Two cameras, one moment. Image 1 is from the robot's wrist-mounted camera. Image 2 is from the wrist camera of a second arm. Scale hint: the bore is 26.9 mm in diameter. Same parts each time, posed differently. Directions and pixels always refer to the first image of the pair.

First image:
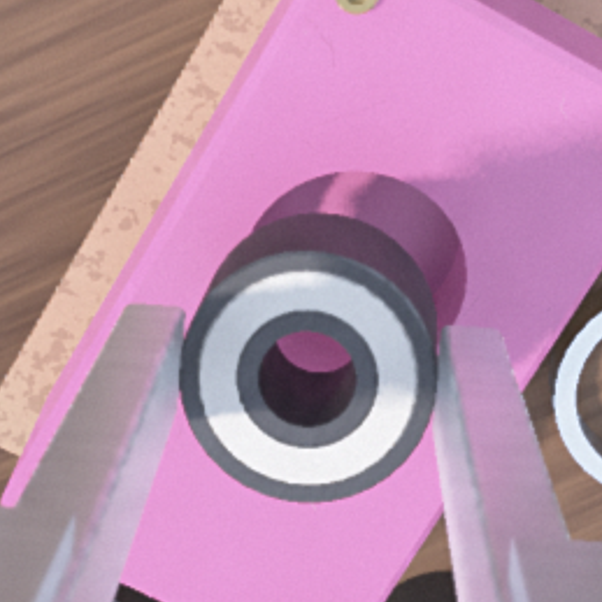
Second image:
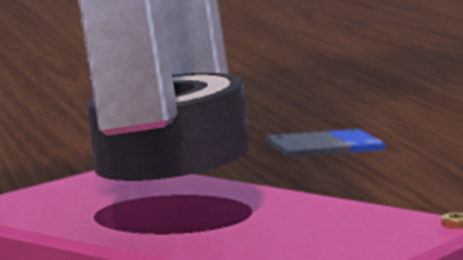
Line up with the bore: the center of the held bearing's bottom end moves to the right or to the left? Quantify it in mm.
3.6 mm right

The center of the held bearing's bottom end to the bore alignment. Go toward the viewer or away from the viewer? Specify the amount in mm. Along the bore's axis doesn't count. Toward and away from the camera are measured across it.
0.5 mm toward

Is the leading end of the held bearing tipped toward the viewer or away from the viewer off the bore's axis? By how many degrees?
6° away
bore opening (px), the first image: [353, 278]
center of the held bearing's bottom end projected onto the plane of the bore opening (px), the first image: [323, 280]

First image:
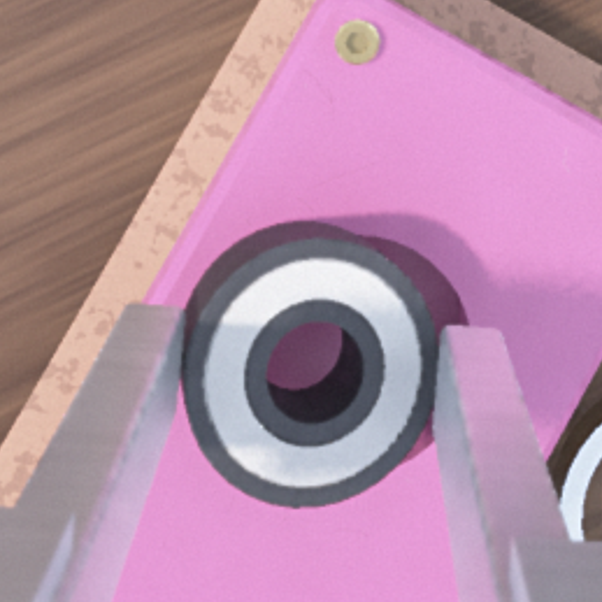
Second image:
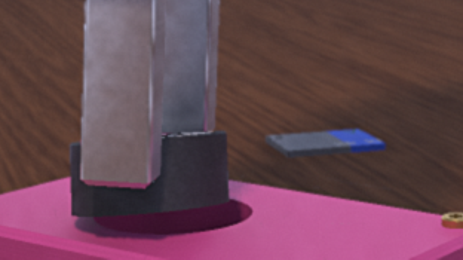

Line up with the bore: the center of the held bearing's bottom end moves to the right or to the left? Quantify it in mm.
6.1 mm right

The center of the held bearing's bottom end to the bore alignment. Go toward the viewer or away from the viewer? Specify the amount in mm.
2.9 mm away

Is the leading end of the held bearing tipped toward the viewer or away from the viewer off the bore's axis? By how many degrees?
5° away
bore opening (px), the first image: [353, 355]
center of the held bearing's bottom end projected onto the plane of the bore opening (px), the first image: [297, 334]

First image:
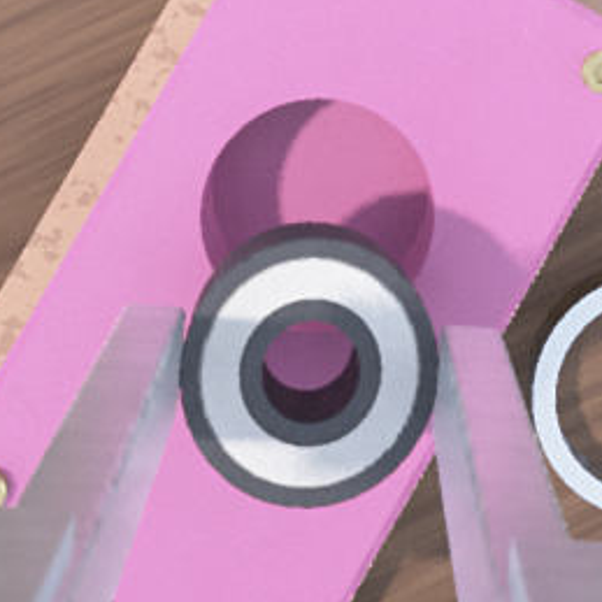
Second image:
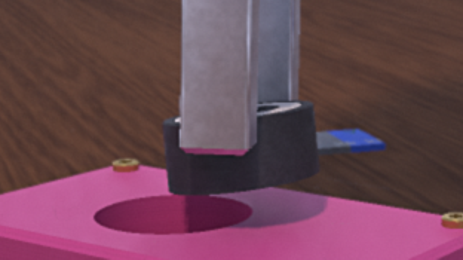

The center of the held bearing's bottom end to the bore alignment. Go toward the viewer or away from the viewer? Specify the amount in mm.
12.3 mm toward

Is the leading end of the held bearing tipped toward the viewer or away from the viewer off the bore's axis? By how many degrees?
8° away
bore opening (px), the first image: [318, 215]
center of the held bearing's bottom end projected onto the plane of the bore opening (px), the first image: [309, 322]
